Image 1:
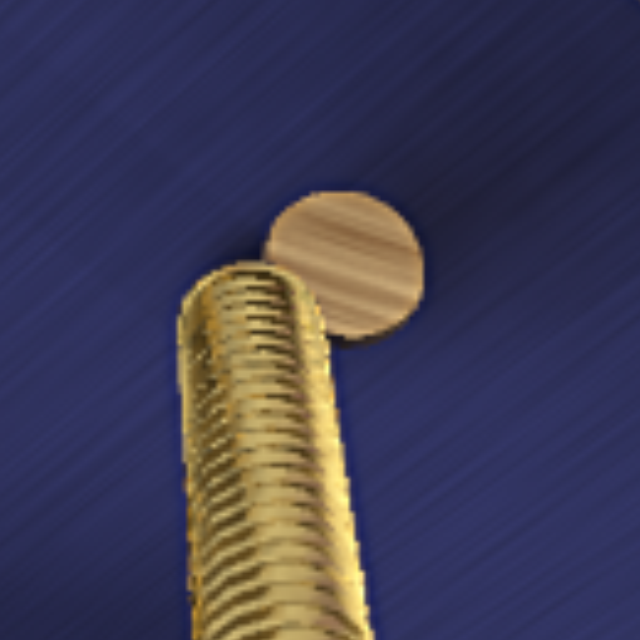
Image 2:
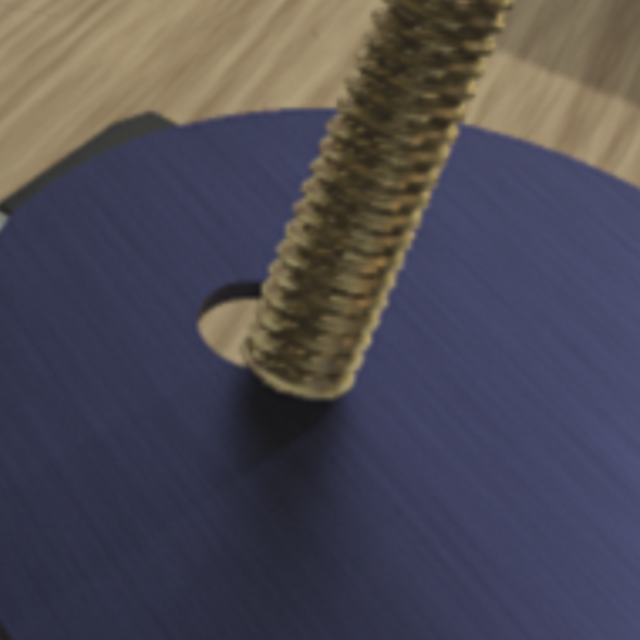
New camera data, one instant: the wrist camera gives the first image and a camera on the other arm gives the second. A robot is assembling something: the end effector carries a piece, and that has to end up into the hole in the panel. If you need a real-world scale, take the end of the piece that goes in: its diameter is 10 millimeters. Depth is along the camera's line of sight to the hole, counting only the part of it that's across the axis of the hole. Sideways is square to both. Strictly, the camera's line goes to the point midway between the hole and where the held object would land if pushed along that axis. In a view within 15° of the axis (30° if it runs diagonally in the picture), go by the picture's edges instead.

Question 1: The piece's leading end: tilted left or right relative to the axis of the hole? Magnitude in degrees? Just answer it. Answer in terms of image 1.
Left, 17 deg
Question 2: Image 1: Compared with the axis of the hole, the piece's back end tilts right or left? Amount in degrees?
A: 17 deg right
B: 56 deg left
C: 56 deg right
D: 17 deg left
A
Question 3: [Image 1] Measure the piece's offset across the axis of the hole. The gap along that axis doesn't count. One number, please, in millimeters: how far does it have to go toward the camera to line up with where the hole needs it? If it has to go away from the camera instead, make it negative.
+5.9 mm
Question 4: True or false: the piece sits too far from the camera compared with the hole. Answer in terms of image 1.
True
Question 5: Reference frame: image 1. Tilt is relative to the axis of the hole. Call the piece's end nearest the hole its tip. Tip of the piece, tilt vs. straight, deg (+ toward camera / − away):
2°
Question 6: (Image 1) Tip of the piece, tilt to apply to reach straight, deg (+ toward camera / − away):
-2°
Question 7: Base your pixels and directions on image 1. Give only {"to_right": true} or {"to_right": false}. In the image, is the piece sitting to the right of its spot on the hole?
{"to_right": false}
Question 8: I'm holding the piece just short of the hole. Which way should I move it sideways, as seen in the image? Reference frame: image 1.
Right.
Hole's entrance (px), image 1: [342, 271]
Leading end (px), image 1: [250, 321]
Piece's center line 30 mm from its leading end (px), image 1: [275, 581]
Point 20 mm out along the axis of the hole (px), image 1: [287, 378]
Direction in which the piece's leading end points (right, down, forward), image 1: [-0.10, -0.59, 0.80]
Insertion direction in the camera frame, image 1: [0.14, -0.45, 0.88]
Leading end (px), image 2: [294, 368]
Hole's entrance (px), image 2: [261, 323]
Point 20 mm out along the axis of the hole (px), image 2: [297, 140]
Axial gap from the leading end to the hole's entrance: 1.4 mm
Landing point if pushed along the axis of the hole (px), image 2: [291, 380]
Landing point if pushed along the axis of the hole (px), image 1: [254, 314]
